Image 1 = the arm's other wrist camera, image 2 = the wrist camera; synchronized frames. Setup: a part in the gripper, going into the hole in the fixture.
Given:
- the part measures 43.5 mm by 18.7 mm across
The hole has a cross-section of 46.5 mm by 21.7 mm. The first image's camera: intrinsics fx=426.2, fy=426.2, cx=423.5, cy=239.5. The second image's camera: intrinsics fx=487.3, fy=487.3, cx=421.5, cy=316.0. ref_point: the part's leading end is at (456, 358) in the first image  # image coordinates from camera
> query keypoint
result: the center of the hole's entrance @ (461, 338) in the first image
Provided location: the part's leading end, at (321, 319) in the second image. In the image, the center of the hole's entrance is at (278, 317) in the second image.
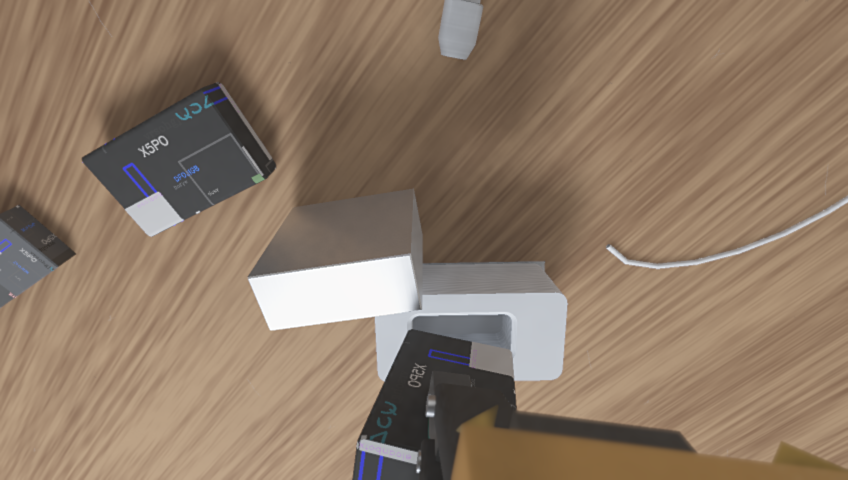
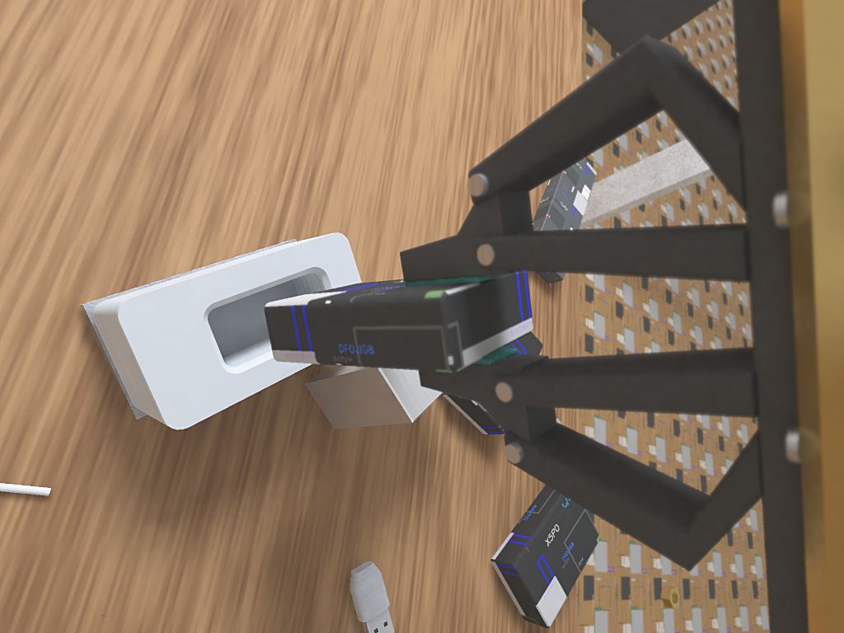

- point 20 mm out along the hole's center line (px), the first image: (466, 361)
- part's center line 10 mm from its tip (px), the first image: (453, 371)
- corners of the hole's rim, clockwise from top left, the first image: (410, 317), (513, 315), (511, 358), (412, 360)
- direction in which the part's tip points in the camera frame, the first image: [0.16, -0.22, 0.96]
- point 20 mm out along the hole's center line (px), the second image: (306, 317)
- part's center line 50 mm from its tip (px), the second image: (440, 316)
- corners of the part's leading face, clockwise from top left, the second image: (263, 305), (360, 284), (367, 329), (274, 360)
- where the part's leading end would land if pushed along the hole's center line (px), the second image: (291, 318)
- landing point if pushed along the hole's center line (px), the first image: (452, 333)
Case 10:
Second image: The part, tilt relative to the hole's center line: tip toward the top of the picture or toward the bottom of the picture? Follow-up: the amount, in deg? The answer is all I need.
down, 1°
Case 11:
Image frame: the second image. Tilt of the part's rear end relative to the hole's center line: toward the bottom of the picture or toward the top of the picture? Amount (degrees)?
up, 1°
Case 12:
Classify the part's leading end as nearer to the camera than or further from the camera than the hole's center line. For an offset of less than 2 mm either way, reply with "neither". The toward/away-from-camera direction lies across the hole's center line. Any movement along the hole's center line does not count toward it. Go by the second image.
further
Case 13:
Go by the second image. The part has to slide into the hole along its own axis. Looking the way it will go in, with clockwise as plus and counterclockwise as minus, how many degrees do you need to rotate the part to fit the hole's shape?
-9°
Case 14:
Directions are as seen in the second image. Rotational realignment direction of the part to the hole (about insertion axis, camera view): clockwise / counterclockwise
counterclockwise
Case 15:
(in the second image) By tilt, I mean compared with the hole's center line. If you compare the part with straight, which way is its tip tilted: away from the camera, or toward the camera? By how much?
Toward the camera, 9 degrees
